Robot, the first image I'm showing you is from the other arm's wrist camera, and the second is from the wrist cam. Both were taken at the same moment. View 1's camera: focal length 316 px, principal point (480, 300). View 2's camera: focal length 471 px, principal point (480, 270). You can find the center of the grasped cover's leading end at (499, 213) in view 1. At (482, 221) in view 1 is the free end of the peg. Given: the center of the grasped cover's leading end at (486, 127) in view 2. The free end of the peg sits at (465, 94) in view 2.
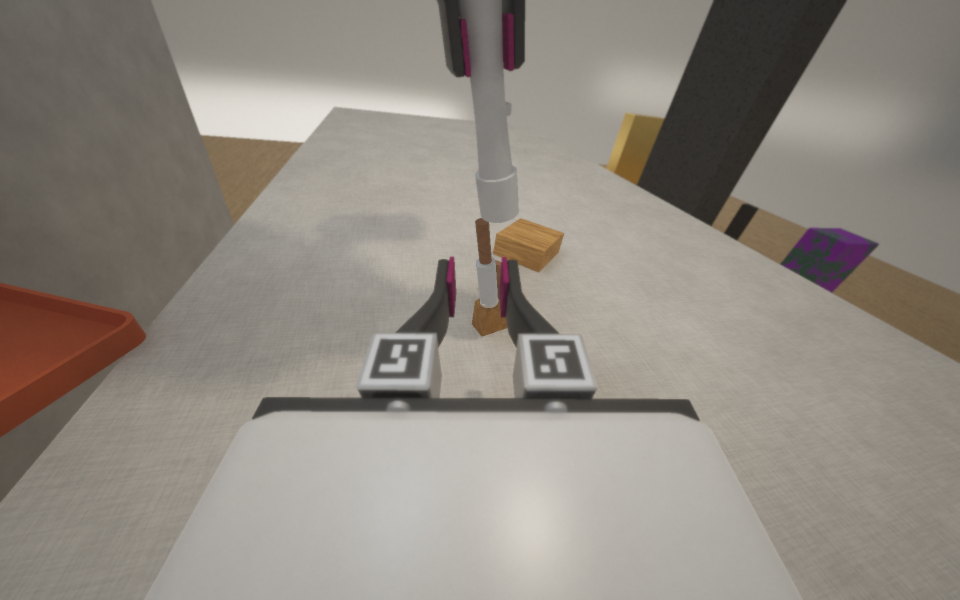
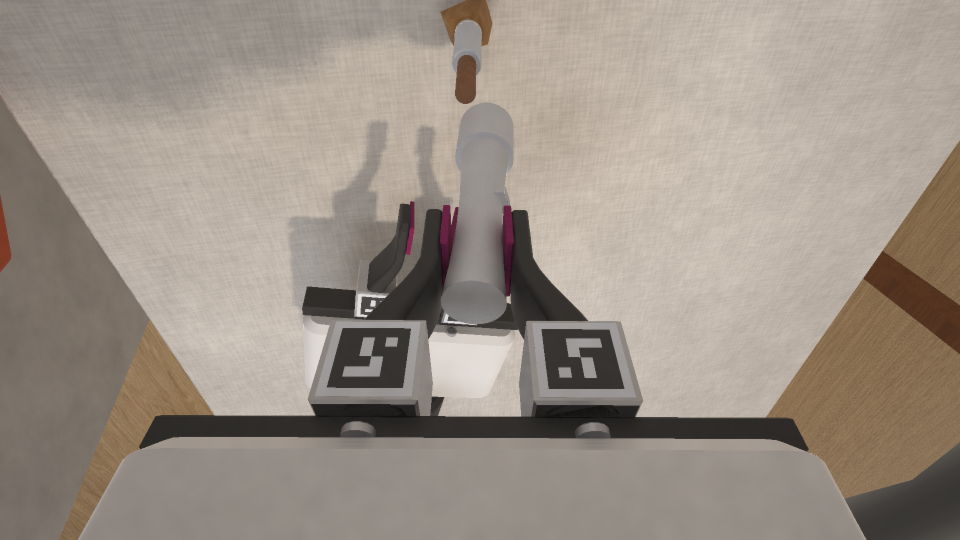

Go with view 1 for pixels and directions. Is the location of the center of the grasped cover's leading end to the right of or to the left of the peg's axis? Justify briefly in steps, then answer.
Leading end at (499, 213), peg at (482, 221)
Gap along the axis ≈ 7.4 mm
Pushed straight on, it lands at (500, 226)
Its miss has a component of 17.8 px to the right
Scale that way ≈ 2.04 px/mm
Offset = 17.8 / 2.04 = 8.7 mm
Answer: Right
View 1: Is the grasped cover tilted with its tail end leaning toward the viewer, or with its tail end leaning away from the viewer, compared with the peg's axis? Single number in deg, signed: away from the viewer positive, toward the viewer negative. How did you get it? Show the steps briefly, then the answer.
Leading end at (499, 213)
50 mm back along its center line: (487, 87)
If it were straight, that would be at (494, 86)
The difference has a component of 0.3 px toward the viewer
At about 0.6 px/mm, that's 0.3 / 0.6 = 0.5 mm
Its tail end leans asin(0.5 / 50) = 1° that way, so its leading end points away from the viewer
Answer: -1
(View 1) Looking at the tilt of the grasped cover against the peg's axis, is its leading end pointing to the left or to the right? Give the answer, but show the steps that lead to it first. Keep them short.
Leading end at (499, 213)
50 mm back along its center line: (487, 87)
If it were straight, that would be at (494, 86)
The difference has a component of 6.3 px to the left
At about 2.81 px/mm, that's 6.3 / 2.81 = 2.2 mm
Its tail end leans asin(2.2 / 50) = 3° that way, so its leading end points to the right
Answer: Right
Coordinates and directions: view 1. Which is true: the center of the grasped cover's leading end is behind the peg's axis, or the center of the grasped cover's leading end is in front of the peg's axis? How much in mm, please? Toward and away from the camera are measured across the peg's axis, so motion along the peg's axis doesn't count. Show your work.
View 1: leading end at (499, 213), peg at (482, 221)
View 2: leading end at (486, 127), peg at (465, 94)
Let g be the gap along the axis, d the offset away from view 1's camera, and s the offset to the right in view 1
s ≈ 8.8 mm
In view 1 it looks 3.0 mm out along the axis: 0.86 g + 0.5 d - 0.02 s = 3.0
In view 2 it looks 10.1 mm out along the axis: 0.42 g - 0.9 d + 0.14 s = 10.1
Solving: g = 7.4 mm, d = -6.4 mm
Answer: 6.4 mm in front
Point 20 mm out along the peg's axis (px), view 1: (478, 182)
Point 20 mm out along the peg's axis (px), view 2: (463, 123)
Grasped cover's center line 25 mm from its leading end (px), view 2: (483, 169)
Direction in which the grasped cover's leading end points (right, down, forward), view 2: [0.05, -0.71, 0.71]
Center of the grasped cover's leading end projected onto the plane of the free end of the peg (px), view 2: (486, 117)
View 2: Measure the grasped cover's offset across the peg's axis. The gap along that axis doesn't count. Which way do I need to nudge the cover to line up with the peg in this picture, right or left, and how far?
Left, 7.3 mm
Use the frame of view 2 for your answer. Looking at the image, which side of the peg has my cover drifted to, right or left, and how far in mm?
Right, 7.3 mm
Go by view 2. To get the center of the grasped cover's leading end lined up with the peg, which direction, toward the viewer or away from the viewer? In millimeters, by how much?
8.2 mm toward
